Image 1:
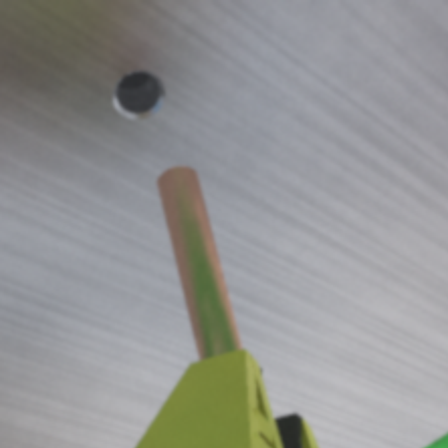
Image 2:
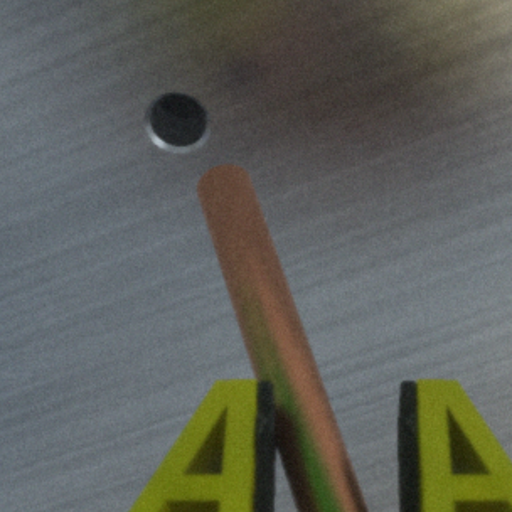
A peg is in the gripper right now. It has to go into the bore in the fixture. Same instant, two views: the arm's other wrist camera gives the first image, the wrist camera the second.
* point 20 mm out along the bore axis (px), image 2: [155, 254]
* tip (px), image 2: [223, 184]
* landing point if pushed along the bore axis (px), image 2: [230, 125]
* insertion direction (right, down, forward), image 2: [0.00, -0.72, 0.69]
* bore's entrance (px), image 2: [177, 123]
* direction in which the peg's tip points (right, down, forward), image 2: [-0.26, -0.79, 0.55]
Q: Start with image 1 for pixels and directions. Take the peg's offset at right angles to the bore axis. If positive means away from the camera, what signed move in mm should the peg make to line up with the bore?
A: -4.5 mm
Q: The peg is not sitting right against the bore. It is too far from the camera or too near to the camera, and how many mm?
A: Too far from the camera, by 4.5 mm.
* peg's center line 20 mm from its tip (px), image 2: [281, 357]
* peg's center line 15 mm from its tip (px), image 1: [206, 297]
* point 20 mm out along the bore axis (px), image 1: [177, 207]
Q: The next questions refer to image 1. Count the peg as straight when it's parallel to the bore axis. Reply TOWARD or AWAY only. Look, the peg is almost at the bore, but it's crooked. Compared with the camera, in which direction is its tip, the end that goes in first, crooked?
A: TOWARD
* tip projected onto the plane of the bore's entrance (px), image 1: [159, 126]
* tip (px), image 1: [176, 177]
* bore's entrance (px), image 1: [139, 95]
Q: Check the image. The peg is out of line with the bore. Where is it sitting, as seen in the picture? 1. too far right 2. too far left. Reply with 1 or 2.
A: 1
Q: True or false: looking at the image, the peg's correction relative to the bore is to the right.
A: False
